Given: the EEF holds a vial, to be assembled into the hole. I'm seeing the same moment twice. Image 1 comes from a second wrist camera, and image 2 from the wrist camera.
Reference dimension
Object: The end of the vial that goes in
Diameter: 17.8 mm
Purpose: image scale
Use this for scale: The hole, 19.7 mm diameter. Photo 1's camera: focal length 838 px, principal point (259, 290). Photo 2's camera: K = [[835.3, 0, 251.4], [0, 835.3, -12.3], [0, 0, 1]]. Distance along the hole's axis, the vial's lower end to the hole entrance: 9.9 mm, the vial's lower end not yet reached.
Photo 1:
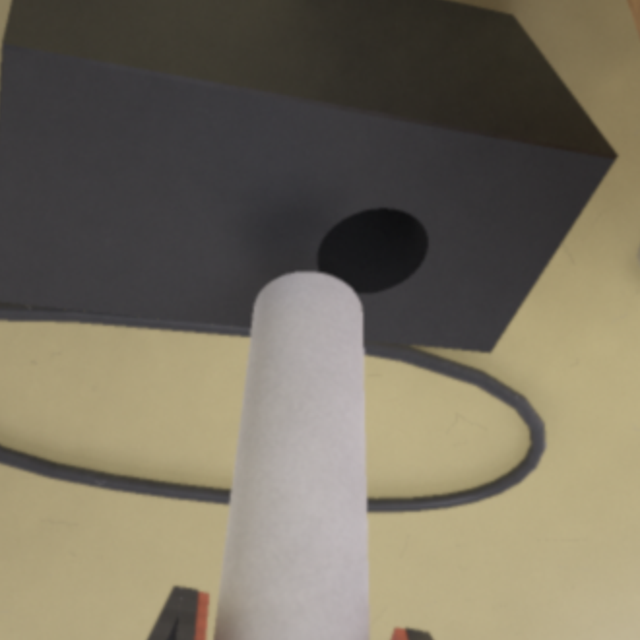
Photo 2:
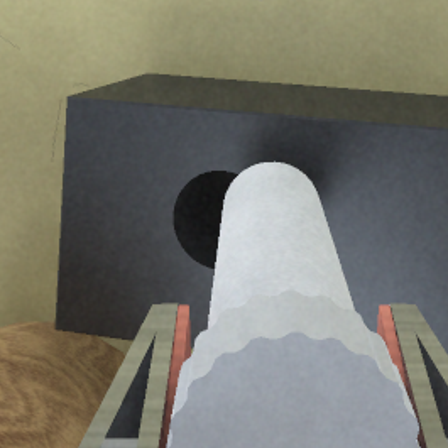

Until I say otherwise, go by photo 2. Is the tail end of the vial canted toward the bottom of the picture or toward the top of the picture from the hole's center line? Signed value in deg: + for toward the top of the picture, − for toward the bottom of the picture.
-1

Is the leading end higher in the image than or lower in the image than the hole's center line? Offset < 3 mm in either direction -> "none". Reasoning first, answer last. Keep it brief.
Leading end at (271, 209), hole at (220, 220)
Gap along the axis ≈ 9.9 mm
Pushed straight in, it lands at (280, 196)
Its miss has a component of 26.9 px toward the top of the picture
Scale that way ≈ 5.1 px/mm
Offset = 26.9 / 5.1 = 5.3 mm
Final answer: higher

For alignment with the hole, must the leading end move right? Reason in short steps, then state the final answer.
Leading end at (271, 209), hole at (220, 220)
Gap along the axis ≈ 9.9 mm
Pushed straight in, it lands at (280, 196)
Its miss has a component of 59.8 px right
Scale that way ≈ 5.0 px/mm
Offset = 59.8 / 5.0 = 12.0 mm
Final answer: no
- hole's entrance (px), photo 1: (372, 252)
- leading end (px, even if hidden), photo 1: (308, 309)
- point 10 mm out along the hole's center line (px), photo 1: (385, 292)
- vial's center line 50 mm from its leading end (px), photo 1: (294, 585)
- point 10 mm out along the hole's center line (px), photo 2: (208, 234)
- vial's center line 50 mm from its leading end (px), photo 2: (281, 317)
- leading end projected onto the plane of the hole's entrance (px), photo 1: (299, 270)
